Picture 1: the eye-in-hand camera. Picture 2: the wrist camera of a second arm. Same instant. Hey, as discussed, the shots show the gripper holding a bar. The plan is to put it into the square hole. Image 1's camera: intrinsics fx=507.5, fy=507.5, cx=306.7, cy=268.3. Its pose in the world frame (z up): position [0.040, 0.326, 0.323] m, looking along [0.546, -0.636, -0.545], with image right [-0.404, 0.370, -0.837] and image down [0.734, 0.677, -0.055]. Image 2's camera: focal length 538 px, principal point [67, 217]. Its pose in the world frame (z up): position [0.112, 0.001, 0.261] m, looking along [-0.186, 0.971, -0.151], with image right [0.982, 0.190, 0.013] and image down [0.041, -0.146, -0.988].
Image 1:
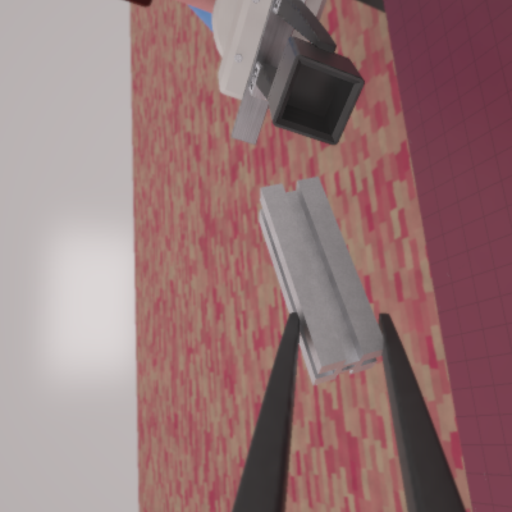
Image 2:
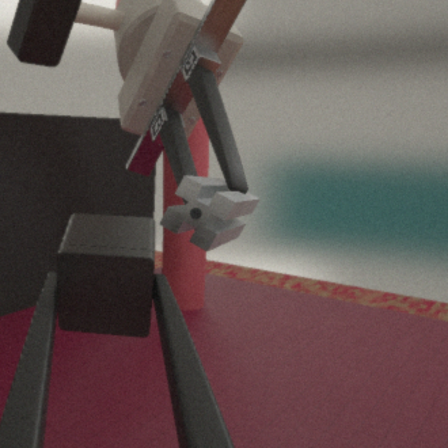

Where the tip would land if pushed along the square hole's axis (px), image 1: [281, 166]

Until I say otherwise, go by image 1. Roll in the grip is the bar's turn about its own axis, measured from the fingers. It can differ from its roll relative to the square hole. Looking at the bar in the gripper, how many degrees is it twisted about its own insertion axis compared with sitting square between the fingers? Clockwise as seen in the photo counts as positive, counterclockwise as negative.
8°
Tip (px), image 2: [195, 213]

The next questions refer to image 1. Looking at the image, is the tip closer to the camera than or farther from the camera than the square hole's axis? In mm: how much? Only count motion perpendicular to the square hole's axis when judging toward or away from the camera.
19.9 mm farther

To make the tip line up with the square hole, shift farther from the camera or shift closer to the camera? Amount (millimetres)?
19.9 mm closer
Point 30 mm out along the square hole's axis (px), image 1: [331, 136]
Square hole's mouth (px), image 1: [318, 103]
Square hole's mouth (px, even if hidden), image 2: [111, 252]
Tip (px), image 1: [287, 199]

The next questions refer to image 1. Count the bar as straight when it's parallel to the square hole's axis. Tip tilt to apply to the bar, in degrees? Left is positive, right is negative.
-5°

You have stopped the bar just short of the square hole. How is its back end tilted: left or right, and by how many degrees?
Right, 5°
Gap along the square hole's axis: 25.1 mm

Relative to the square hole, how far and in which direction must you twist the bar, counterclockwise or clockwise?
Twist it 21° clockwise.

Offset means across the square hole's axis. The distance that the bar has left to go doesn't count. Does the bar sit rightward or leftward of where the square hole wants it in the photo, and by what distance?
Leftward, 19.7 mm
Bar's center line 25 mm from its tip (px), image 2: [211, 210]
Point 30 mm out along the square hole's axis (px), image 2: [118, 213]

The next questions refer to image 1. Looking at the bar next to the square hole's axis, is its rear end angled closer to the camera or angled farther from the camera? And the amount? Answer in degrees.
28° farther

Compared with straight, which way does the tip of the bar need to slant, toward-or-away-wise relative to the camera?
Away from the camera

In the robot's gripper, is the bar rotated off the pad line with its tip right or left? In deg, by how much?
19° left
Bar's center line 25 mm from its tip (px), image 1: [309, 260]
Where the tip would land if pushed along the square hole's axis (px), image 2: [200, 247]
